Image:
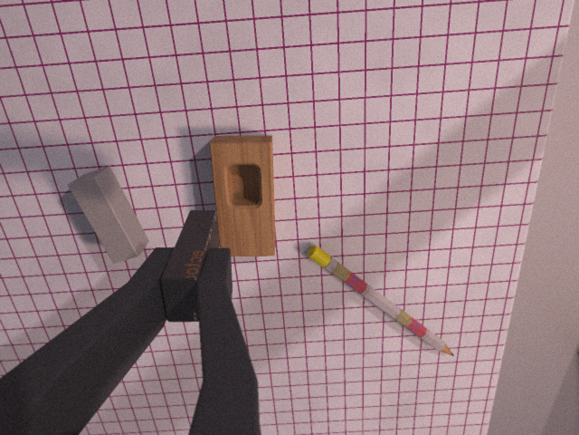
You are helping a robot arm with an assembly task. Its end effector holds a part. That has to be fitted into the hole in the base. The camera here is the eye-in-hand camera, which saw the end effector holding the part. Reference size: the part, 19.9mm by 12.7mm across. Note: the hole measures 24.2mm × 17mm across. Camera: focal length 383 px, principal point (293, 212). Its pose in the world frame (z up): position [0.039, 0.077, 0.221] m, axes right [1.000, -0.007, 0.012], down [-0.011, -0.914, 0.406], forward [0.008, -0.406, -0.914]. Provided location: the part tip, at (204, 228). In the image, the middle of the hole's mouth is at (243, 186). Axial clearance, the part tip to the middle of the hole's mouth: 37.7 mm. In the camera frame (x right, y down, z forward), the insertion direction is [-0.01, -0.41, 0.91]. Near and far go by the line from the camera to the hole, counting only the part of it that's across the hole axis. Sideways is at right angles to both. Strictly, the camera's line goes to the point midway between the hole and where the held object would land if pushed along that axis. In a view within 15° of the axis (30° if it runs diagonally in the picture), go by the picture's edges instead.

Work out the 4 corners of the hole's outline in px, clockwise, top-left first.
(226, 165), (257, 165), (259, 206), (229, 206)
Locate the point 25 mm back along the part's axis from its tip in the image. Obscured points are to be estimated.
(195, 258)
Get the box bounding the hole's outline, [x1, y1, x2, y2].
[226, 165, 259, 206]
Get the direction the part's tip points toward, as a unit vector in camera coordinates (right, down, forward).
[-0.05, -0.46, 0.89]
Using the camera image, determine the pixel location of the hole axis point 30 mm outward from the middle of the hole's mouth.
(236, 207)
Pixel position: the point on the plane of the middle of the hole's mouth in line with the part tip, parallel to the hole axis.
(218, 198)
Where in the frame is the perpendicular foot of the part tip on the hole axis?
(234, 214)
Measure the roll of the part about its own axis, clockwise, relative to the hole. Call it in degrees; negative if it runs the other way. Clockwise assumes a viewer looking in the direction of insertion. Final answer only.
2
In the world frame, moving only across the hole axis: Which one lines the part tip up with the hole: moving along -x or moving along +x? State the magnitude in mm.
14.5 mm +x
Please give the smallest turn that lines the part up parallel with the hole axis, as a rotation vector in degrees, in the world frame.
[-3, -2, 0]
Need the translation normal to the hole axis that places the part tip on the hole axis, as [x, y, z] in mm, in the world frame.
[14.5, 7.0, 0.0]
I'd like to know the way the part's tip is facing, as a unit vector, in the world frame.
[-0.04, 0.06, -1.00]
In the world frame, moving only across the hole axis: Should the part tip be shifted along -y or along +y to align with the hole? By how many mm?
7.0 mm +y
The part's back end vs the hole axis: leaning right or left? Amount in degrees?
3 deg right
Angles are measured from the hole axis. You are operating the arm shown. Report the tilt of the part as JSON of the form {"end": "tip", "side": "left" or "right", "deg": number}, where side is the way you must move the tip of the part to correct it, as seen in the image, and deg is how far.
{"end": "tip", "side": "right", "deg": 3}
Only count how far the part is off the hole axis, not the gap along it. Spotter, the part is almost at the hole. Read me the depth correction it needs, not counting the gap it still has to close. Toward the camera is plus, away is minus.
+12.2 mm
